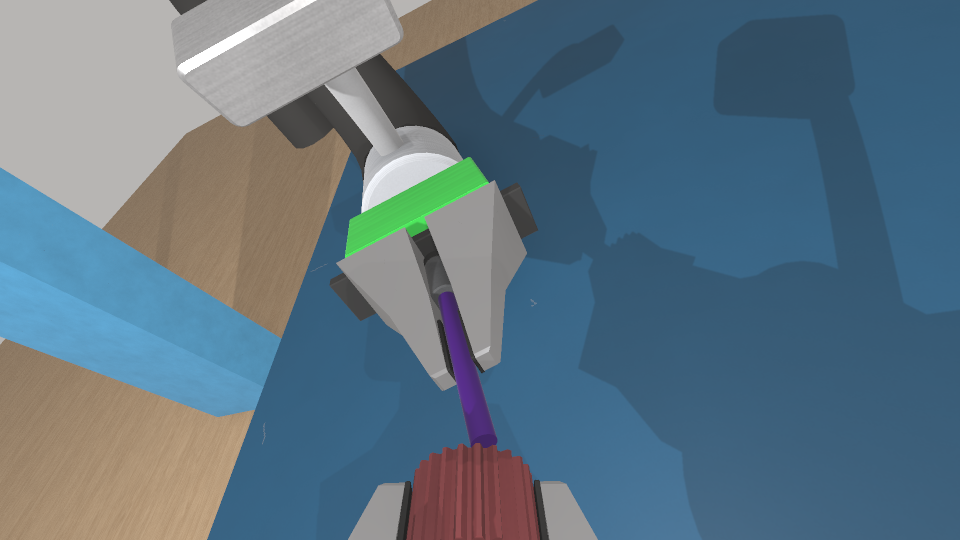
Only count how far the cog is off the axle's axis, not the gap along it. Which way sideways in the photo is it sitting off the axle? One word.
left
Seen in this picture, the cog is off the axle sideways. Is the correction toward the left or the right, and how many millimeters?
Toward the right, 4 mm
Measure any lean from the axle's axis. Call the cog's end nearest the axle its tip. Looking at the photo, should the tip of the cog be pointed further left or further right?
It should be pointed further left.
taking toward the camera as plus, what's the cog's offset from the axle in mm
+1 mm
